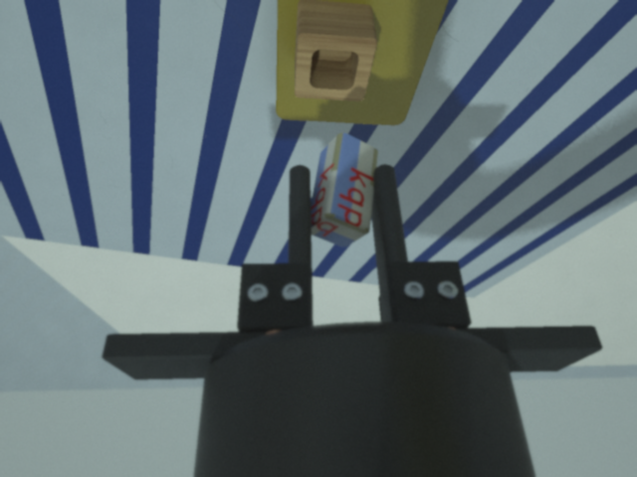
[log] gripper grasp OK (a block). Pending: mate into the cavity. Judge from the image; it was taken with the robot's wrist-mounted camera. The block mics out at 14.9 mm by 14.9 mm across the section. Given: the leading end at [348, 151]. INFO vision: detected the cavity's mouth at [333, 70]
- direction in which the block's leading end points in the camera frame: [0.15, -0.87, 0.47]
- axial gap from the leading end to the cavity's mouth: 41 mm
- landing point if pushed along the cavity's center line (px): [342, 69]
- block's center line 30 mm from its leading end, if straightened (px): [355, 230]
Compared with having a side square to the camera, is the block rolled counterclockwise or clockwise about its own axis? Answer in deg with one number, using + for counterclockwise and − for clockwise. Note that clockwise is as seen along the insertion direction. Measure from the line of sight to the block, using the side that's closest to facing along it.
-27
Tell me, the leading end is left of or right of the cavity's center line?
right
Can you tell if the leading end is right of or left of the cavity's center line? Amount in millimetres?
right, 3 mm
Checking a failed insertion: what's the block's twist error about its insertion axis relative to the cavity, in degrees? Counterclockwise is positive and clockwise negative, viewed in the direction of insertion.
-24°
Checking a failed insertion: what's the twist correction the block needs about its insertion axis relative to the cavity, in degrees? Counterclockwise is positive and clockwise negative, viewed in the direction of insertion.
24°
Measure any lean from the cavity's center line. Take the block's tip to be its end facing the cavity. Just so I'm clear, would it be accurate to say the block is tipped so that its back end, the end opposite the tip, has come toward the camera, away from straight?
No
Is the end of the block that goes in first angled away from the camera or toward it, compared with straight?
toward
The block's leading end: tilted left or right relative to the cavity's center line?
right
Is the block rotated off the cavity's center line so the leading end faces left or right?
right
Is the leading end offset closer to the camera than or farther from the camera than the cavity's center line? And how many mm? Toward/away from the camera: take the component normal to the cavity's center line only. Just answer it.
0 mm
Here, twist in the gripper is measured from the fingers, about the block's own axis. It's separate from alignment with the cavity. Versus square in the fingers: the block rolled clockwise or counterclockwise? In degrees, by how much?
clockwise, 28 deg
